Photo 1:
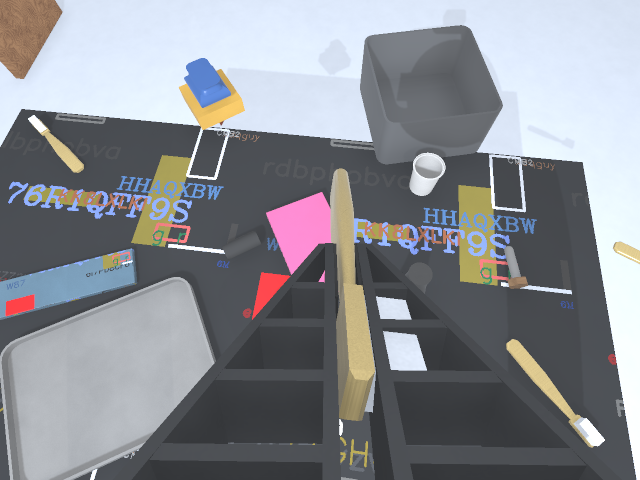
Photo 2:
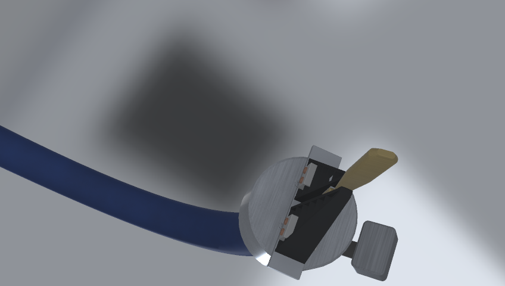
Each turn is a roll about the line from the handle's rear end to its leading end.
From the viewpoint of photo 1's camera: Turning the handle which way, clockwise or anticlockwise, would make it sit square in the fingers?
Anticlockwise
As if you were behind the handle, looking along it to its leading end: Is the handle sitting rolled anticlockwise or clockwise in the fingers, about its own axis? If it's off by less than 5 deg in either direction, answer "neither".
Clockwise
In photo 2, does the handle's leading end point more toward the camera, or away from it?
Toward
